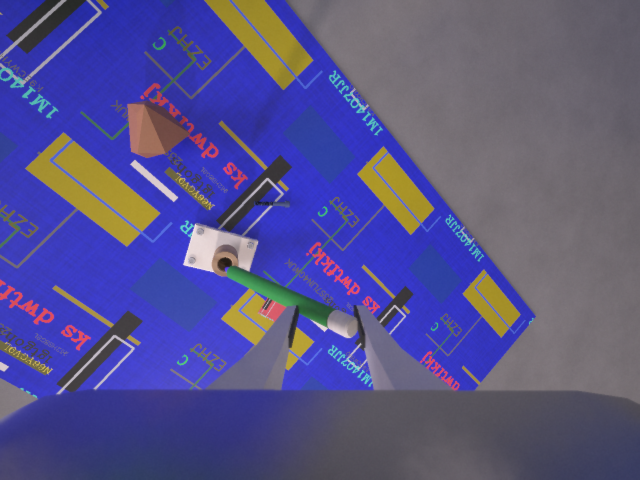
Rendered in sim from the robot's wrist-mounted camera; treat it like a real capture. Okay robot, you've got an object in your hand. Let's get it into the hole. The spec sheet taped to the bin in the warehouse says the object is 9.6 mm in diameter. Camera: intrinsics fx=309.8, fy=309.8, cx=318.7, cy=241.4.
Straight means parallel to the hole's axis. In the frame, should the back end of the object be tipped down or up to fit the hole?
up
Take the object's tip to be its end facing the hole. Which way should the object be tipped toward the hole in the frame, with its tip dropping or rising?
dropping
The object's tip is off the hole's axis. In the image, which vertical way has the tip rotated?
Up
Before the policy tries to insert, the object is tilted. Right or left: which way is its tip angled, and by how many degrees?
Left, 27 degrees
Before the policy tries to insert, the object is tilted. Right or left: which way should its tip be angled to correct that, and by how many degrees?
Right, 27 degrees
